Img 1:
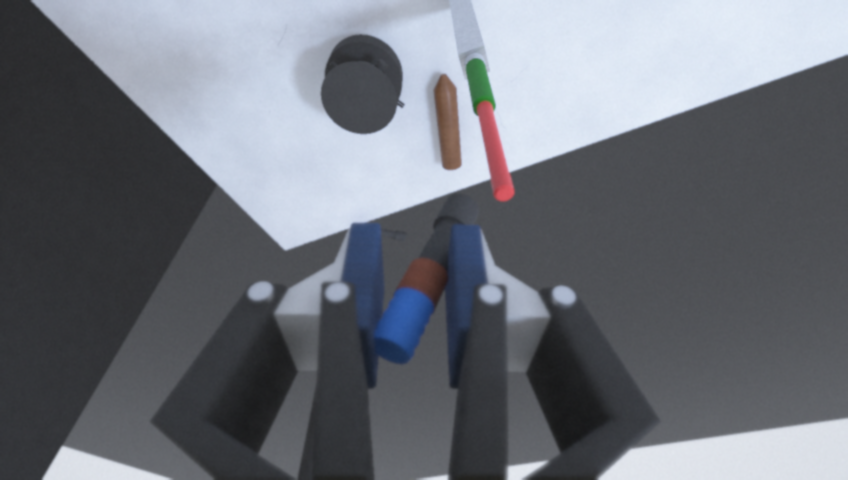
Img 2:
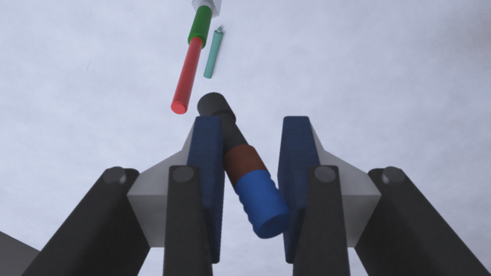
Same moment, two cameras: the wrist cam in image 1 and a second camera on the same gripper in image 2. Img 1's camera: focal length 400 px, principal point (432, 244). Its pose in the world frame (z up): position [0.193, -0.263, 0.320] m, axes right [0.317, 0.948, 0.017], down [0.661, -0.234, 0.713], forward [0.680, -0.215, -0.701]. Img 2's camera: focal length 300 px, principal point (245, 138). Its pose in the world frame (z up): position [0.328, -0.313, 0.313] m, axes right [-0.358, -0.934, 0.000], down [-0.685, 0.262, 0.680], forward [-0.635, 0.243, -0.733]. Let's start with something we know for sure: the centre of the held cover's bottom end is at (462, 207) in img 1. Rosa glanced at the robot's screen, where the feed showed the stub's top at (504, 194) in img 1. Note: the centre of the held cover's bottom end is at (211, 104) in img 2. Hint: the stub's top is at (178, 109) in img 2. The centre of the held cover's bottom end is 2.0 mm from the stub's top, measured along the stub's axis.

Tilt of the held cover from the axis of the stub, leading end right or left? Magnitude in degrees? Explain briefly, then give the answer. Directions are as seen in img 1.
Leading end at (462, 207)
50 mm back along its center line: (395, 339)
If it were straight, that would be at (477, 353)
The difference has a component of 78.6 px left
At about 4.4 px/mm, that's 78.6 / 4.4 = 17.9 mm
Its back end leans asin(17.9 / 50) = 21° that way, so its leading end points right
=> 21° right

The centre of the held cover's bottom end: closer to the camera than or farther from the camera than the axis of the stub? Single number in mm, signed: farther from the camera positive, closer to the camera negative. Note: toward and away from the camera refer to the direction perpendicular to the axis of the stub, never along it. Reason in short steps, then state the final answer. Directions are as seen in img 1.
Img 1: leading end at (462, 207), stub at (504, 194)
Img 2: leading end at (211, 104), stub at (178, 109)
Let g be the gap along the axis, d the offset away from img 1's camera, and s the offset to the right in img 1
s ≈ -13.2 mm
In img 1 it looks 0.7 mm out along the axis: 0.64 g + 0.77 d + 0.06 s = 0.7
In img 2 it looks -4.8 mm out along the axis: 0.63 g - 0.64 d + 0.44 s = -4.8
Solving: g = 1.9 mm, d = 0.3 mm
=> 0.3

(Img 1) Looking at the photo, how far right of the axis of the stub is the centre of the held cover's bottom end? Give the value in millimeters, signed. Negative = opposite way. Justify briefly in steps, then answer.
Leading end at (462, 207), stub at (504, 194)
Gap along the axis ≈ 2.0 mm
Pushed straight on, it lands at (461, 203)
Its miss has a component of 43.1 px left
Scale that way ≈ 3.26 px/mm
Offset = 43.1 / 3.26 = 13.2 mm
=> -13.2

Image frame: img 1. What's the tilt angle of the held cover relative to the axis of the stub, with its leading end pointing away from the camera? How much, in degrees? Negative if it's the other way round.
5

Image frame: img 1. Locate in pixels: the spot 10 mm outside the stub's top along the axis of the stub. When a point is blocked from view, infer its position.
(509, 216)

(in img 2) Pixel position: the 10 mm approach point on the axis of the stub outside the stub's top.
(174, 126)

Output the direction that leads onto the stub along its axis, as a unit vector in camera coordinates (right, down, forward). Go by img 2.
[0.00, -0.68, 0.73]

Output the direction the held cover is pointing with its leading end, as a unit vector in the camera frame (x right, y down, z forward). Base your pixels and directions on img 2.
[-0.37, -0.63, 0.68]

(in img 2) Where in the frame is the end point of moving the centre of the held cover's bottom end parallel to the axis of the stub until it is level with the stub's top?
(211, 101)

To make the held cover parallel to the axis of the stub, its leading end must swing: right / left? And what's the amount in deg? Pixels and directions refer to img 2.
21° right

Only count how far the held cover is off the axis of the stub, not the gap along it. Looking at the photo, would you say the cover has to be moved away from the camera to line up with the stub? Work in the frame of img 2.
Yes
